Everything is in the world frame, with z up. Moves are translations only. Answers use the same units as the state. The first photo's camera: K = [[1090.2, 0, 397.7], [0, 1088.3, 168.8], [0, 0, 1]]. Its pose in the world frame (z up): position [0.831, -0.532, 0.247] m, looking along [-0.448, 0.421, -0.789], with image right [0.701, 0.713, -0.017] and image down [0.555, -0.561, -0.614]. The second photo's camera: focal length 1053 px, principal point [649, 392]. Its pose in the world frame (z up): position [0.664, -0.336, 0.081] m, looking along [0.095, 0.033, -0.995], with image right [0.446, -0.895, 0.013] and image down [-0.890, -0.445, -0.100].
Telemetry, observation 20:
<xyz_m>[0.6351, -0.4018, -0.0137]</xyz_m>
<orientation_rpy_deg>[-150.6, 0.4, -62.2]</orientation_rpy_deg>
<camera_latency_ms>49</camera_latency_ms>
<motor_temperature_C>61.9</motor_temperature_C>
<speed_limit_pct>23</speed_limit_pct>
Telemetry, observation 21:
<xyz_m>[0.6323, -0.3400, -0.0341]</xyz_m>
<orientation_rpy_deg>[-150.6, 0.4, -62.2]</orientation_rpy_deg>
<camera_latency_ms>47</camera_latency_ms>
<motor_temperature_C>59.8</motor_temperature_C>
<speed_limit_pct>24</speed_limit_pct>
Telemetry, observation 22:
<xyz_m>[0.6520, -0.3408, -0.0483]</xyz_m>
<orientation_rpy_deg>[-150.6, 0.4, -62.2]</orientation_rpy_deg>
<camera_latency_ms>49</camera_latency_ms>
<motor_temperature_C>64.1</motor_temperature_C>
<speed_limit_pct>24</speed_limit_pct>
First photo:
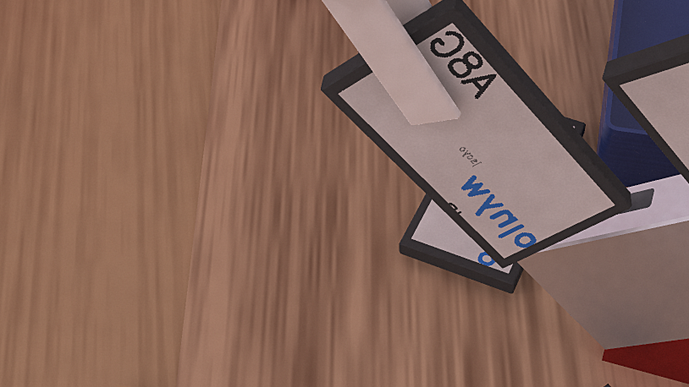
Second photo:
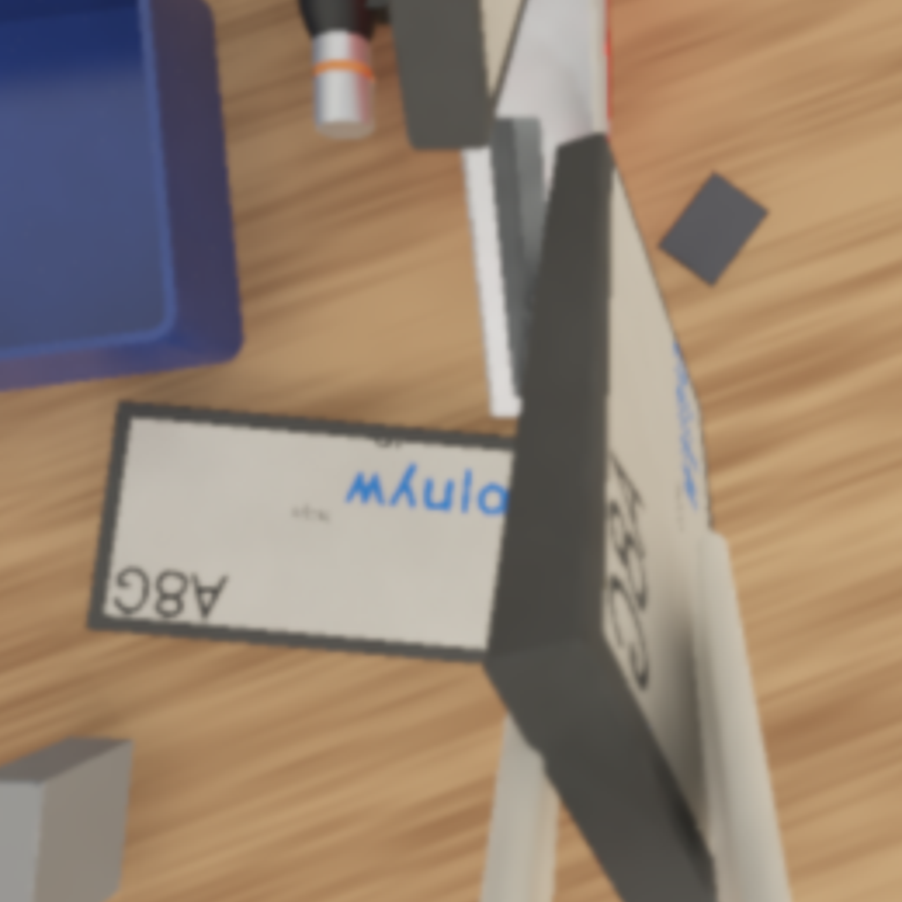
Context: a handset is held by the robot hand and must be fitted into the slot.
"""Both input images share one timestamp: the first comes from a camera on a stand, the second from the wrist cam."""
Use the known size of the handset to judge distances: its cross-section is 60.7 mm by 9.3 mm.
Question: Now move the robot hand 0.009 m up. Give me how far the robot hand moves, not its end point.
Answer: [0.0000, 0.0000, 0.0090]
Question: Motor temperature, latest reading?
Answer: 64.1 C
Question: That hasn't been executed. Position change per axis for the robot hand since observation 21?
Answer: [0.0197, -0.0008, -0.0142]
